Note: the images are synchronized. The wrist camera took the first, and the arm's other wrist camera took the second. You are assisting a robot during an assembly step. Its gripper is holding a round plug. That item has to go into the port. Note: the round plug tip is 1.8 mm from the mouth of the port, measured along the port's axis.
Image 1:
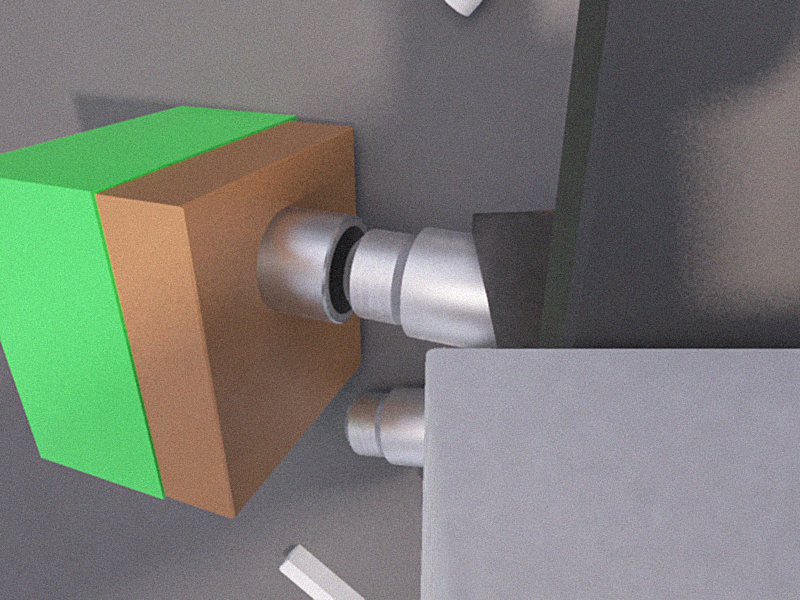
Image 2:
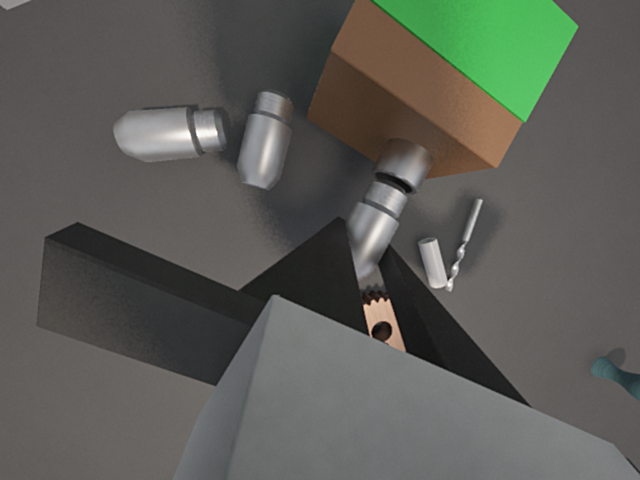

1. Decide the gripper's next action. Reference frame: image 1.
It's lined up and straight, so guide it straight in.
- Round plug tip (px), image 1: (357, 271)
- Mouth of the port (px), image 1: (349, 270)
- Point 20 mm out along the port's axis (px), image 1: (440, 285)
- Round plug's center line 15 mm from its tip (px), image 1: (425, 283)
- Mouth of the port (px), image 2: (393, 182)
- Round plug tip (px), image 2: (391, 186)
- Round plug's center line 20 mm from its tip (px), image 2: (370, 225)
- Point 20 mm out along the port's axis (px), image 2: (372, 221)
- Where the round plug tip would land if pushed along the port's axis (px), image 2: (393, 182)
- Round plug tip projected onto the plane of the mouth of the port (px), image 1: (349, 270)
